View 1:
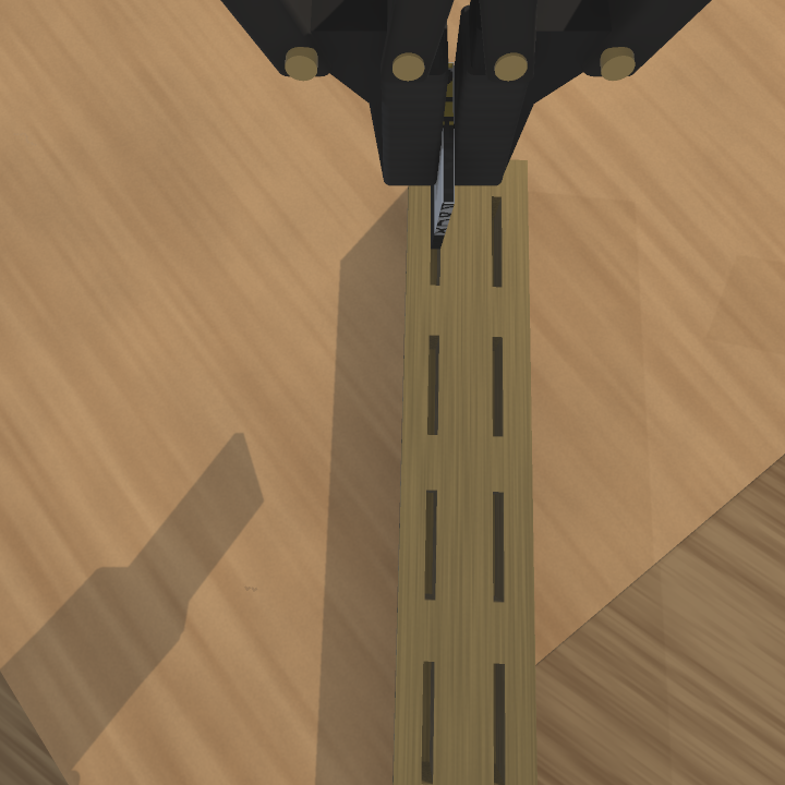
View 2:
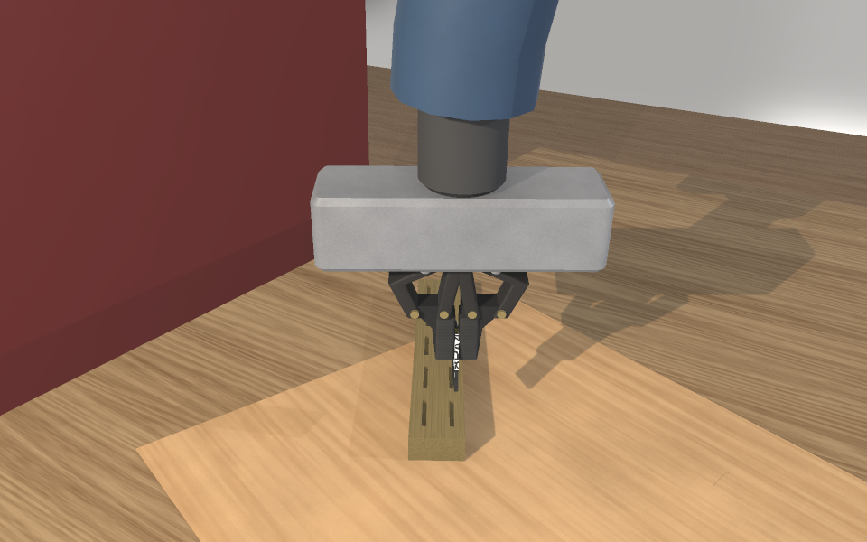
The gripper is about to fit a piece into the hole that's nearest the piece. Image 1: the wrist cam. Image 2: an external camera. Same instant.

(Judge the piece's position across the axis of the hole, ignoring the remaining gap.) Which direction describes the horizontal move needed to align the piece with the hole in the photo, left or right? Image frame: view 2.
Left

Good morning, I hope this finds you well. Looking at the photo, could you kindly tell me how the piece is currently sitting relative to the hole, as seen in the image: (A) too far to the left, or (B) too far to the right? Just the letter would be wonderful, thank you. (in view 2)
B

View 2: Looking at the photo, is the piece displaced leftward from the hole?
No

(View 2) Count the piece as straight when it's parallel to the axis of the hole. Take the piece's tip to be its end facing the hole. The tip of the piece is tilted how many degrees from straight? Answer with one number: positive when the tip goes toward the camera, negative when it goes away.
+11°

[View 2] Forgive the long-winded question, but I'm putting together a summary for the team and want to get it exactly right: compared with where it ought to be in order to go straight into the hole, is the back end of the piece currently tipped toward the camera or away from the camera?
Away

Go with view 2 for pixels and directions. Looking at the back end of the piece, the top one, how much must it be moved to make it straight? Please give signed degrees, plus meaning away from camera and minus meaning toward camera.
-11°

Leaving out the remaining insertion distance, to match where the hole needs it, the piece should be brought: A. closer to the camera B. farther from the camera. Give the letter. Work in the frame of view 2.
B

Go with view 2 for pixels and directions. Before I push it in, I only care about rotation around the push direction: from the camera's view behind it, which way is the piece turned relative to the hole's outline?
Counterclockwise

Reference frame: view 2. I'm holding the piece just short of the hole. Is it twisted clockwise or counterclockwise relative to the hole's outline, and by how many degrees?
Counterclockwise, 2 degrees.
